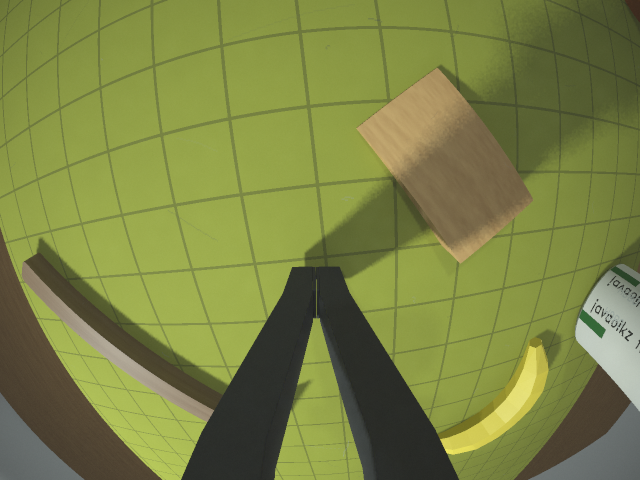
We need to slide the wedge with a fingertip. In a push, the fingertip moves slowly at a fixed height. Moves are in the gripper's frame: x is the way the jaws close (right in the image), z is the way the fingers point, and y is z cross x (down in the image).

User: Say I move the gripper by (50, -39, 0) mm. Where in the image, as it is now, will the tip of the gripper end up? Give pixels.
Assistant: (433, 193)

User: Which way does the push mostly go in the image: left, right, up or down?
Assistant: right

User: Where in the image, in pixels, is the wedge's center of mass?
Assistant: (458, 177)

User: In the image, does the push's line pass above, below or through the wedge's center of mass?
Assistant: Through it

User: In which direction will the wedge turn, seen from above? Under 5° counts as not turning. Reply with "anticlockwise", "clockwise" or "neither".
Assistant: neither

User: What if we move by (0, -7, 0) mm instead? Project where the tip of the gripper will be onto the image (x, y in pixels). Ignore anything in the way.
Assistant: (315, 265)

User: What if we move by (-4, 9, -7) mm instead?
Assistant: (308, 306)

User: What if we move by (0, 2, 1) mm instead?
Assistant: (316, 282)

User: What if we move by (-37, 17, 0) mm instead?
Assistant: (239, 309)
